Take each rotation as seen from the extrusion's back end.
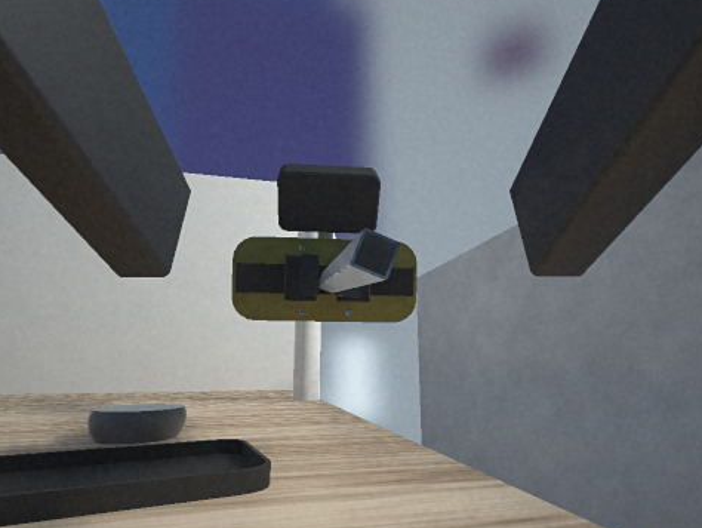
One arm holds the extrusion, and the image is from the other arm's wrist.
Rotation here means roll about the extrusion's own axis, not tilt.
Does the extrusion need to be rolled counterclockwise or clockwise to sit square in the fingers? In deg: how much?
21° clockwise
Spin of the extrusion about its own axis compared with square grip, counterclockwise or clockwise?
Counterclockwise
